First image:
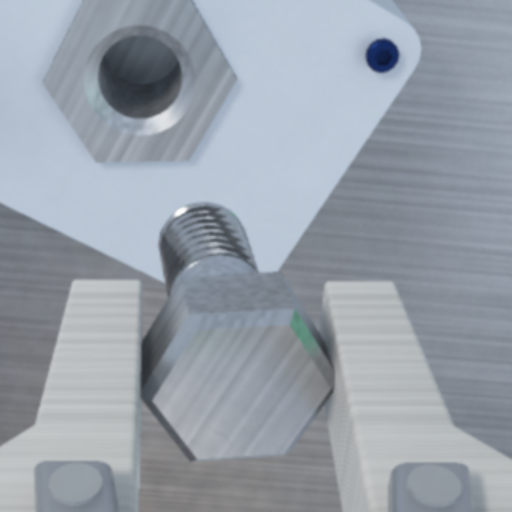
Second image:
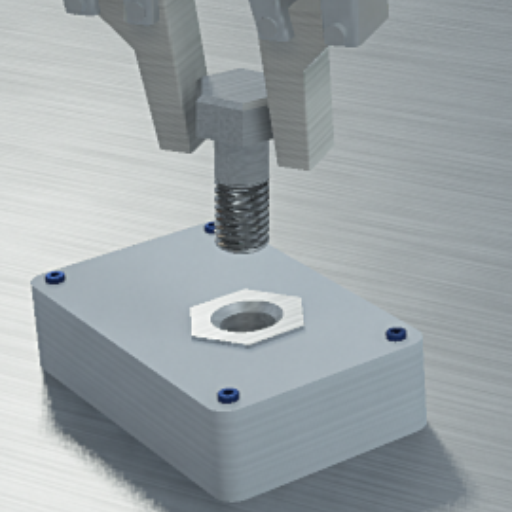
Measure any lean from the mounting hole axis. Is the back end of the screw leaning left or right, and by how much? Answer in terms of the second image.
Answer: Right, 4°
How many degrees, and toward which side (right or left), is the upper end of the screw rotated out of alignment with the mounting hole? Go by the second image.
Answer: 4° to the right
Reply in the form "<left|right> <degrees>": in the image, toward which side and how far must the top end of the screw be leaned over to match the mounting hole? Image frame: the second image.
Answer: left 4
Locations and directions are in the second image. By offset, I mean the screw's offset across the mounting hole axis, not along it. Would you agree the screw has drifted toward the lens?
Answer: Yes
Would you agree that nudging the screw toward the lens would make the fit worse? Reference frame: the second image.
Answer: Yes
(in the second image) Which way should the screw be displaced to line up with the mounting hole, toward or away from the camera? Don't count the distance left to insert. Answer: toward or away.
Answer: away
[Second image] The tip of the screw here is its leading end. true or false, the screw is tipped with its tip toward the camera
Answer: false
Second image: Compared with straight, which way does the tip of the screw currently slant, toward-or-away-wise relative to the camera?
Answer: Away from the camera
